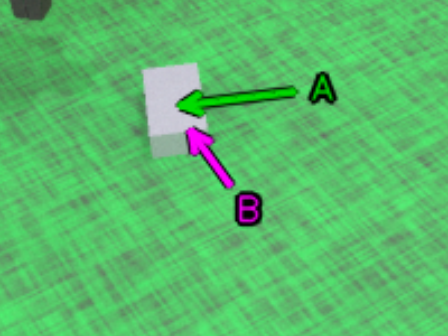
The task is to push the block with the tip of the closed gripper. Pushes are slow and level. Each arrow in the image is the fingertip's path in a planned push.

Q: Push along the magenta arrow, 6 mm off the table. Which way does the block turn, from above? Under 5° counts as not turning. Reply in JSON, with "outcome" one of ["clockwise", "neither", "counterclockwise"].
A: {"outcome": "neither"}
